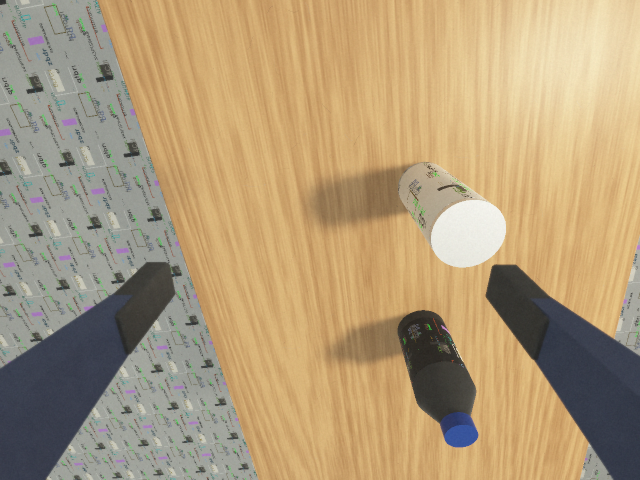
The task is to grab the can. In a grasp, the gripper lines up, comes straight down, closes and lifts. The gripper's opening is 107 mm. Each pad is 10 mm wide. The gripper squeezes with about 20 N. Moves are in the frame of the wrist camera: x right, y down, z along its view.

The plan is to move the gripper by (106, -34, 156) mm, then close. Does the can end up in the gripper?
Yes

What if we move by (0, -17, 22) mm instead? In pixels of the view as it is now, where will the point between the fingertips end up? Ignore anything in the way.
(327, 231)

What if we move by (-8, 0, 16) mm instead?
(306, 275)

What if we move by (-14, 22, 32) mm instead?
(294, 323)

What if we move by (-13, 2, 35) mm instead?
(296, 275)

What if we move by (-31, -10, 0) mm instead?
(236, 251)

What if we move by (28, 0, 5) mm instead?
(405, 278)

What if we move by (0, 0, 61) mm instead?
(325, 266)
